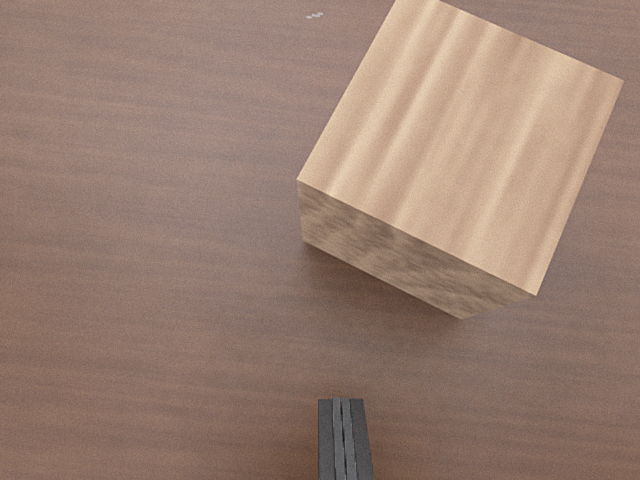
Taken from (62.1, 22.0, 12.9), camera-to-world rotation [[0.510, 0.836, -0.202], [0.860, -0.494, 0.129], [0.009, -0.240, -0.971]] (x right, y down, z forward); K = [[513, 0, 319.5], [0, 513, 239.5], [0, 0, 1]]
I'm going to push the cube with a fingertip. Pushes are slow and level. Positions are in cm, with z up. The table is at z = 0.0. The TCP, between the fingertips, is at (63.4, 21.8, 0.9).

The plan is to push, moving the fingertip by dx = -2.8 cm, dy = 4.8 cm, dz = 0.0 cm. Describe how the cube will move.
It slides, and turns counterclockwise by about 30° (seen from above).
